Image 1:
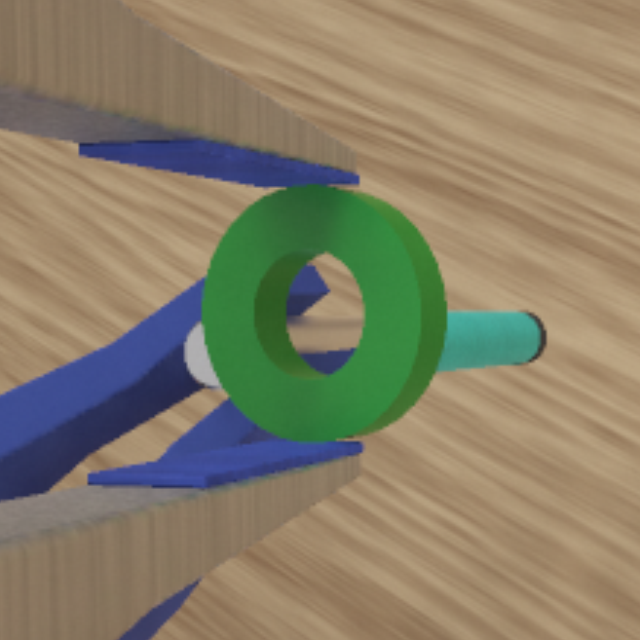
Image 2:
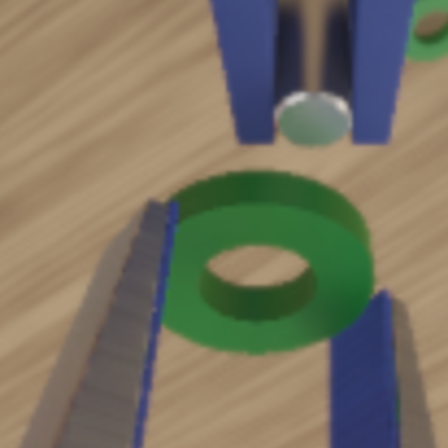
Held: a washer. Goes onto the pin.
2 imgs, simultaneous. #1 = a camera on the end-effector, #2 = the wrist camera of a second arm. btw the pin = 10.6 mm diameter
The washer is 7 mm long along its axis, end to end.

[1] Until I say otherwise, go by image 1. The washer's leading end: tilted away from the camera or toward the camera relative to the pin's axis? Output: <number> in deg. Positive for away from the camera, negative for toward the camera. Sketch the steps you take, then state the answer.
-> If it were straight, the washer would be seen about 31° from end-on
It's seen about 35° from end-on
Its rear end leans 35 - 31 = 4° away from the camera, so its leading end points toward the camera
Final answer: -4
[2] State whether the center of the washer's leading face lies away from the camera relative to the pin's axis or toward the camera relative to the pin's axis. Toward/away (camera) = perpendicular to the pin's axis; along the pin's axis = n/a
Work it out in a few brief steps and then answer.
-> Image 1: leading end at (338, 314), pin at (212, 353)
Image 2: leading end at (258, 249), pin at (312, 124)
Let g be the gap along the axis, d the offset away from image 1's camera, and s the offset downward in image 1
s ≈ -4.8 mm
In image 1 it looks -15.9 mm out along the axis: 0.59 g + 0.81 d + 0.02 s = -15.9
In image 2 it looks 18.1 mm out along the axis: 0.71 g - 0.59 d - 0.37 s = 18.1
Solving: g = 4.2 mm, d = -22.6 mm
Final answer: toward
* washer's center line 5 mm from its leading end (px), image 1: (315, 314)
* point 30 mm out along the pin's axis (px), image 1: (52, 361)
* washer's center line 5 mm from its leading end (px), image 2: (257, 276)
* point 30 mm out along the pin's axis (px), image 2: (311, 320)
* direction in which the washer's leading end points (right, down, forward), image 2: [-0.04, -0.66, 0.75]
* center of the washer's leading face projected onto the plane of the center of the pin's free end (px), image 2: (259, 226)
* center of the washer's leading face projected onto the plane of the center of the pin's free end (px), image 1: (354, 314)
